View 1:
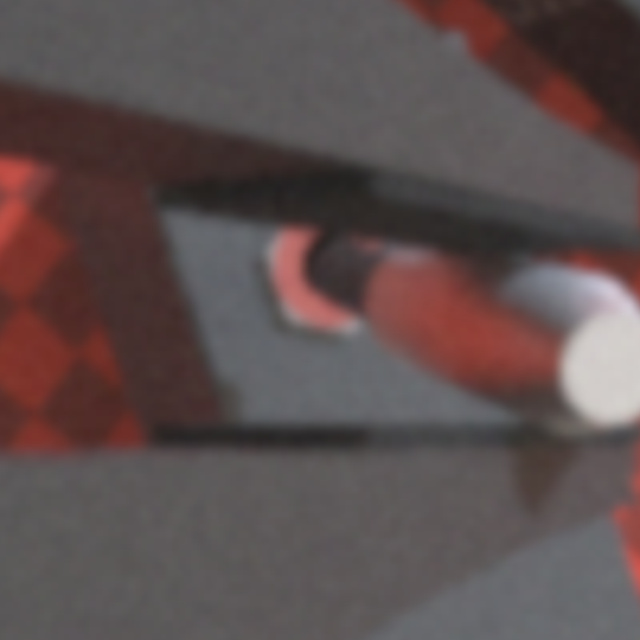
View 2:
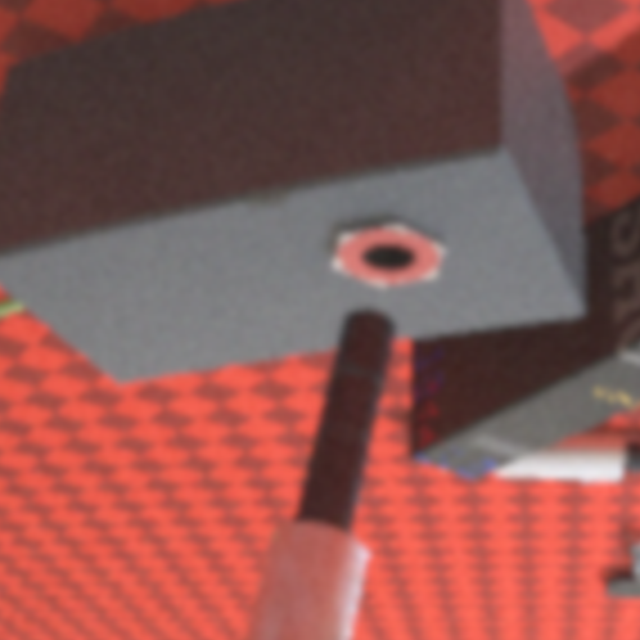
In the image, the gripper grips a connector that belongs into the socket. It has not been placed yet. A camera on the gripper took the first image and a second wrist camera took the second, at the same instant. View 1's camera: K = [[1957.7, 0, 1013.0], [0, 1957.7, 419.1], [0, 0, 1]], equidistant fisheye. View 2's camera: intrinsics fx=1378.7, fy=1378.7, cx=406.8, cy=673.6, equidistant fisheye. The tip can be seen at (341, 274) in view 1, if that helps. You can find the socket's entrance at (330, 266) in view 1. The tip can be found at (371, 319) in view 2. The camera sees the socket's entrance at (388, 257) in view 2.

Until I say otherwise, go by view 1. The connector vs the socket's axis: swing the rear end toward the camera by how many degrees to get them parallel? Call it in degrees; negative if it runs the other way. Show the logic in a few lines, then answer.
Tip at (341, 274)
50 mm back along its center line: (505, 330)
If it were straight, that would be at (603, 230)
The difference has a component of 105.9 px toward the camera
At about 12.29 px/mm, that's 105.9 / 12.29 = 8.6 mm
Its rear end leans asin(8.6 / 50) = 10° that way, so its tip points away from the camera
Answer: -10

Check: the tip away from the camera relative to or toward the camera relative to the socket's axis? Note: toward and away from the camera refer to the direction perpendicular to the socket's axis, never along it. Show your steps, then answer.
View 1: tip at (341, 274), socket at (330, 266)
View 2: tip at (371, 319), socket at (388, 257)
Let g be the gap along the axis, d the offset away from view 1's camera, and s the offset downward in view 1
s ≈ 1.0 mm
In view 1 it looks 0.9 mm out along the axis: 0.38 g + 0.93 d - 0.01 s = 0.9
In view 2 it looks 7.2 mm out along the axis: 0.85 g + 0.52 d + 0.11 s = 7.2
Solving: g = 10.3 mm, d = -3.2 mm
Answer: Toward

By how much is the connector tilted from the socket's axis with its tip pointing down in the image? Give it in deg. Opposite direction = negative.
-7
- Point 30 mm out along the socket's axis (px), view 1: (459, 242)
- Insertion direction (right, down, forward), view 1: [-0.67, 0.00, 0.75]
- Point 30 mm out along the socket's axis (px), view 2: (379, 489)
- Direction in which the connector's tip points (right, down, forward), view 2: [0.17, -0.91, 0.39]
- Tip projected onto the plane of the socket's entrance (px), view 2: (375, 243)
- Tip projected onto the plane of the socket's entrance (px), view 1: (302, 281)
